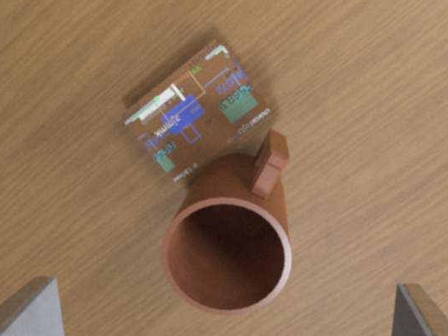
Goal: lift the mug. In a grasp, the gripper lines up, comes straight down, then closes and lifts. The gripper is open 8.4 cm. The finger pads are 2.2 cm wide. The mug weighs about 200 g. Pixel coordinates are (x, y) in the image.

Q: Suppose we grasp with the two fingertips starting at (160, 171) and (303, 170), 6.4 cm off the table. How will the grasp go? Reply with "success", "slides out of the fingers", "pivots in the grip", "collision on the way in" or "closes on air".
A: success
